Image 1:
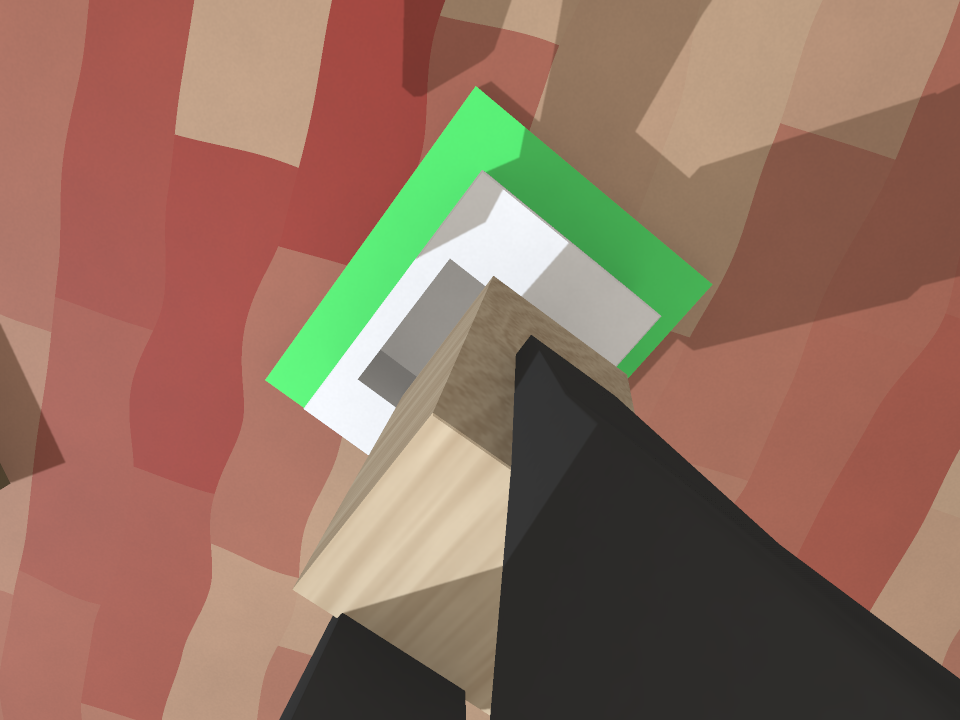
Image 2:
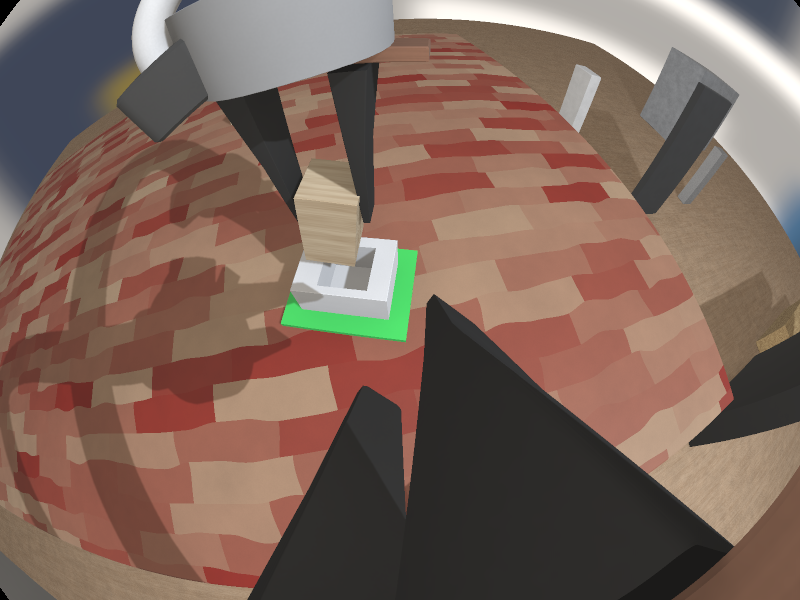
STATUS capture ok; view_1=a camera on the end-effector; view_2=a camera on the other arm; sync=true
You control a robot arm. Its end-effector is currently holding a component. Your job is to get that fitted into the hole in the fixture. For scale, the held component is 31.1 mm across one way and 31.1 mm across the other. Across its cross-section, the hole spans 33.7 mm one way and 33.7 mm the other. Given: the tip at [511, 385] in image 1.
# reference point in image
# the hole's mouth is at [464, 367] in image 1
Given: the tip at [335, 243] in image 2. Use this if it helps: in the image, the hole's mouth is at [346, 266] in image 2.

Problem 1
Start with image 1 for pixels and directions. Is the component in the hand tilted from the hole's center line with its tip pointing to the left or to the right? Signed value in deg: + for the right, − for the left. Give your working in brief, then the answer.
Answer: Tip at [511, 385]
50 mm back along its center line: [474, 555]
If it were straight, that would be at [516, 516]
The difference has a component of 38.0 px to the left
At about 8.36 px/mm, that's 38.0 / 8.36 = 4.5 mm
Its rear end leans asin(4.5 / 50) = 5° that way, so its tip points to the right
Answer: +5
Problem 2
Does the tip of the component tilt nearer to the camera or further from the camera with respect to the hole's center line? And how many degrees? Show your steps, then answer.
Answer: If it were straight, the component would be seen about 18° from end-on
It's seen about 25° from end-on
Its rear end leans 25 - 18 = 7° further from the camera, so its tip points nearer to the camera
Answer: Nearer, 7°
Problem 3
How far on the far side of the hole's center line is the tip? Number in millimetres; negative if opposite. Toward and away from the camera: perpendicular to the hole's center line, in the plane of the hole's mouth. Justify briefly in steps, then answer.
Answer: Image 1: tip at [511, 385], hole at [464, 367]
Image 2: tip at [335, 243], hole at [346, 266]
Let g be the gap along the axis, d the offset away from image 1's camera, and s the offset to the right in image 1
s ≈ 9.8 mm
In image 1 it looks 1.5 mm out along the axis: 0.29 g + 0.95 d - 0.12 s = 1.5
In image 2 it looks 16.4 mm out along the axis: 0.57 g + 0.11 d + 0.81 s = 16.4
Solving: g = 15.2 mm, d = -1.8 mm
Answer: -1.8
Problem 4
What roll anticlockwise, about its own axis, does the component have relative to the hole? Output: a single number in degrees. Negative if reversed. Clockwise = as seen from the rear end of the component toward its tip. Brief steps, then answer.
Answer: Across its tip, its midline runs from [445, 338] to [574, 430]
Matched to the hole, that would run from [447, 336] to [572, 432]
So it's rolled about 2° anticlockwise
Answer: +2
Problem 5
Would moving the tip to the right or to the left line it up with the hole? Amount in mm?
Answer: Left, 9.8 mm
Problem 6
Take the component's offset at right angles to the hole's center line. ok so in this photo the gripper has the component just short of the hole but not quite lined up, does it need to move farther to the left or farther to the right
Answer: farther to the left
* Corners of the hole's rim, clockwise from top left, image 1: [449, 258], [574, 355], [477, 467], [357, 379]
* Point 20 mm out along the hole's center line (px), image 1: [458, 397]
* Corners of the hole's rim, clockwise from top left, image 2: [329, 244], [376, 248], [366, 290], [316, 285]
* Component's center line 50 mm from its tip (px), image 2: [332, 186]
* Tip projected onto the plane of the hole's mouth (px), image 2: [339, 256]
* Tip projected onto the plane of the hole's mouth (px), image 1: [510, 363]
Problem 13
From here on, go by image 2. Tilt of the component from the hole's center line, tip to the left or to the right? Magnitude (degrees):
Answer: Left, 8°
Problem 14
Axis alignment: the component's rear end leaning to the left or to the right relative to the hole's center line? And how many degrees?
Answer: Right, 8°
